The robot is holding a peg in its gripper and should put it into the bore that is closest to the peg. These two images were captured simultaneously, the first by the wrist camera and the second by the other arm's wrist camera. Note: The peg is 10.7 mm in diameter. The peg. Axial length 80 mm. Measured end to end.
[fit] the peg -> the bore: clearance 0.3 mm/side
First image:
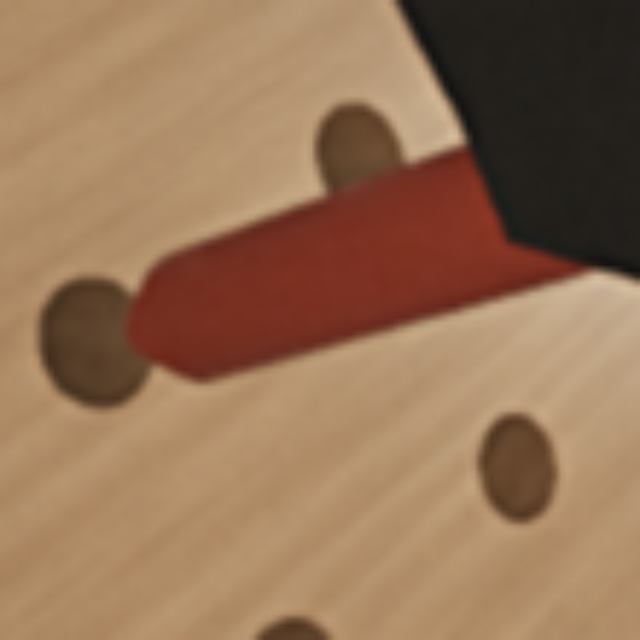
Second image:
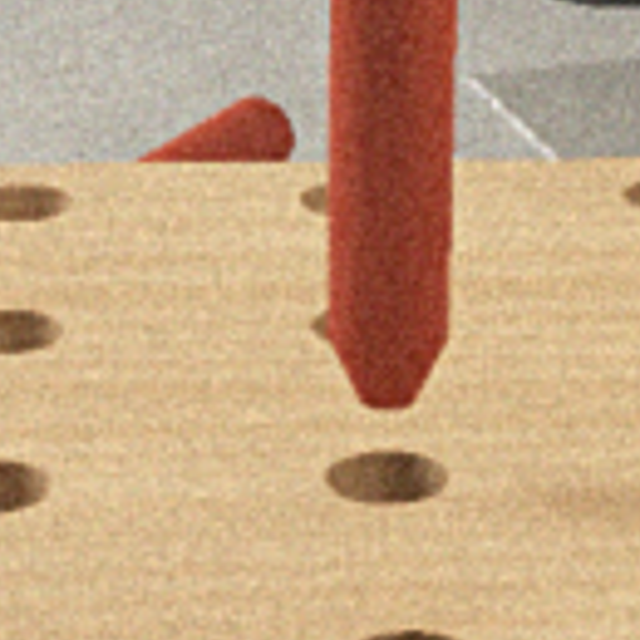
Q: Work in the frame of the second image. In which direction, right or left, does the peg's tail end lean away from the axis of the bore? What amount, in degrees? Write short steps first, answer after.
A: Tip at (387, 398)
30 mm back along its center line: (392, 85)
If it were straight, that would be at (388, 76)
The difference has a component of 4.1 px right
At about 11.88 px/mm, that's 4.1 / 11.88 = 0.3 mm
Its tail end leans asin(0.3 / 30) = 1° that way, so its tip points left
=> right, 1°
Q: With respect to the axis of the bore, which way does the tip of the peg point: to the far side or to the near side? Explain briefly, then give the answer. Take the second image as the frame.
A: Tip at (387, 398)
30 mm back along its center line: (392, 85)
If it were straight, that would be at (388, 76)
The difference has a component of 8.0 px to the near side
At about 3.83 px/mm, that's 8.0 / 3.83 = 2.1 mm
Its tail end leans asin(2.1 / 30) = 4° that way, so its tip points to the far side
=> far side
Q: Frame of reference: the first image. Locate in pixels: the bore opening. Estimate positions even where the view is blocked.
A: (97, 342)
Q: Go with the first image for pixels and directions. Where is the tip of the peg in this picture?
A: (152, 330)
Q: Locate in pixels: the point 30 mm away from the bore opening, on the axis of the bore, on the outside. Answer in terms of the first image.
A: (328, 294)
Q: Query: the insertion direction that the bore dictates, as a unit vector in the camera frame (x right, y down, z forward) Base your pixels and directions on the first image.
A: [-0.75, 0.10, 0.66]
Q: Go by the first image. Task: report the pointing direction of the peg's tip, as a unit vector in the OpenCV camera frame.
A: [-0.71, 0.16, 0.68]
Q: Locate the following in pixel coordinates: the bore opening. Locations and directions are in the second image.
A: (387, 477)
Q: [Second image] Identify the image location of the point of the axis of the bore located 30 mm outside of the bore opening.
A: (388, 161)
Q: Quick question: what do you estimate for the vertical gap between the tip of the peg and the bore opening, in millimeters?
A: 7.7 mm
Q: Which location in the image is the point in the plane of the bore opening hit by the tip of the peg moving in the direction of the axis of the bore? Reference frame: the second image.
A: (387, 477)
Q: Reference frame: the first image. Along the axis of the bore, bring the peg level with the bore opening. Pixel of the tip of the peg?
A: (98, 341)
